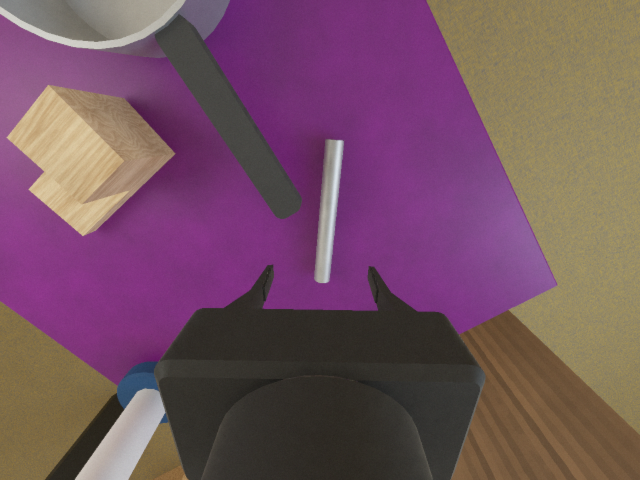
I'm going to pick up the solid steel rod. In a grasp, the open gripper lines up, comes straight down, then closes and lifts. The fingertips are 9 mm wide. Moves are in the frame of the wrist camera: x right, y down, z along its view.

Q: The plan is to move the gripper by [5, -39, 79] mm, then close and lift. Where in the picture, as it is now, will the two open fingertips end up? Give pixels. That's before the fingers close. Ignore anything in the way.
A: [293, 219] and [357, 220]

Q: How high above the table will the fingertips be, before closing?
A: 15 mm

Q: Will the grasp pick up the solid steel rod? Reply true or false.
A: false

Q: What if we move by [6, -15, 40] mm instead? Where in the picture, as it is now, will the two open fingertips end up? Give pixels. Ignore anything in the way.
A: [289, 245] and [366, 247]

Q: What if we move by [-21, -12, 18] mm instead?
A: [248, 250] and [333, 251]

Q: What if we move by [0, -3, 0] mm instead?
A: [273, 266] and [367, 268]

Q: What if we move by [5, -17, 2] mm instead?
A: [281, 243] and [374, 245]
